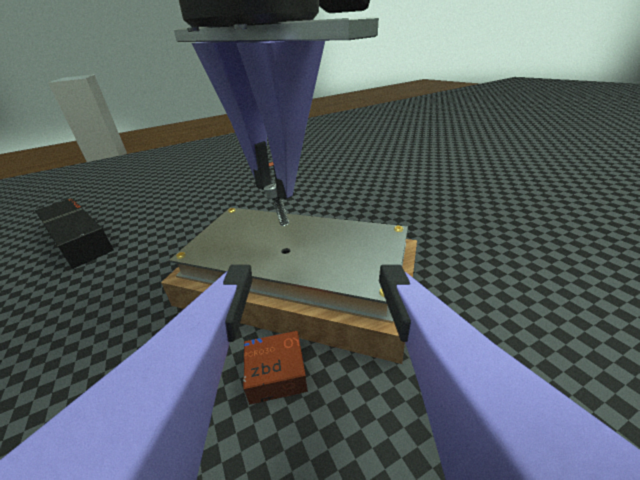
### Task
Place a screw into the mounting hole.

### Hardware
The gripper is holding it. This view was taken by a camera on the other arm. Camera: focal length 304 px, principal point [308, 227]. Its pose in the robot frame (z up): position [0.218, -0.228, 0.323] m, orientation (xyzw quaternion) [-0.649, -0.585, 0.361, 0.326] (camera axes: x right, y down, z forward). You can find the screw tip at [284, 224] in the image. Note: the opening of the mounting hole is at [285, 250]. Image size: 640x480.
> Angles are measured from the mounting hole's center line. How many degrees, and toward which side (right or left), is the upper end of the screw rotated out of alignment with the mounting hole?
8° to the left
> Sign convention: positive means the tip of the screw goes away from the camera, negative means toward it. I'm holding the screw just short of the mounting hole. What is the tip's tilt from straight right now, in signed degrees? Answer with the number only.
-11
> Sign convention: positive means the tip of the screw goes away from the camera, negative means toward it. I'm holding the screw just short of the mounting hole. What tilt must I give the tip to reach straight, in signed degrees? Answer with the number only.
11
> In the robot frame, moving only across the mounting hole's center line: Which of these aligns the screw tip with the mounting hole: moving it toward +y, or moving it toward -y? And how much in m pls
-y, 0.0021 m
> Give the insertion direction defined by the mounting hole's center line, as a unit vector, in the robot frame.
[0.00, 0.00, -1.00]
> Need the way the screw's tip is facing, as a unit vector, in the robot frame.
[0.18, 0.16, -0.97]
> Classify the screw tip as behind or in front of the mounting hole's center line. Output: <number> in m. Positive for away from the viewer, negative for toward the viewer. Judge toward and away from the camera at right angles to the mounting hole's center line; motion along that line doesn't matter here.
-0.0014
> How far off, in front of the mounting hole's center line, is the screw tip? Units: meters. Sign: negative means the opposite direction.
0.0014
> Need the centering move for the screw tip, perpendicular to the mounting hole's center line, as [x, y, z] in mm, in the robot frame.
[-1.2, -2.1, 0.0]
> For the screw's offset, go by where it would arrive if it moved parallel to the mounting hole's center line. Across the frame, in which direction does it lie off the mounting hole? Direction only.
right
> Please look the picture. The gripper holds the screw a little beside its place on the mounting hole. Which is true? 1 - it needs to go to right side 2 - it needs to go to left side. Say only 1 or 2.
2
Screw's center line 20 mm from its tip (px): [275, 193]
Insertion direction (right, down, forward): [0.09, 0.85, 0.53]
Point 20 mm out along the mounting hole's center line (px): [281, 224]
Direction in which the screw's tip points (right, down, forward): [0.25, 0.90, 0.36]
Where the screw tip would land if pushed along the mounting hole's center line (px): [289, 251]
